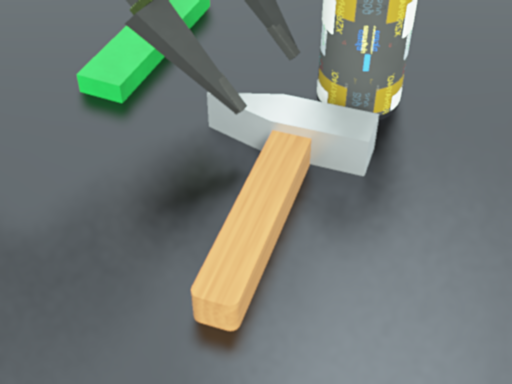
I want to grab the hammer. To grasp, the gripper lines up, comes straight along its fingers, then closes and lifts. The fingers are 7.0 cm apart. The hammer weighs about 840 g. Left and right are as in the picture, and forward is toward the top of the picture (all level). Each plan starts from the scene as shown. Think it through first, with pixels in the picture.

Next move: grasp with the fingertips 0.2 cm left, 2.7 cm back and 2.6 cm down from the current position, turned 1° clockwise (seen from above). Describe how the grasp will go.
Open fingertips: [241, 158] and [290, 107]
Their height above the table: 0.9 cm
Way in: clear.
The fingers overlap it by 3.5 cm from their tips.
Width at the pads: 2.9 cm
Once gripped, the pads press on it about 15° from head-on.
Weight: about 840 g
Center of mass: [300, 136]
That's more twist than the pads can resist.
Answer: It swings in the fingers, since they grip too far from its center of mass.

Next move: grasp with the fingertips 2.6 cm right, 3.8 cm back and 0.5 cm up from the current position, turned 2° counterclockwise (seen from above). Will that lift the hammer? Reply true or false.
Open fingertips: [284, 137] and [329, 82]
Their height above the table: 3.9 cm
Way in: clear.
Between the pads: nothing. They close 0.8 cm short of it.
Answer: false
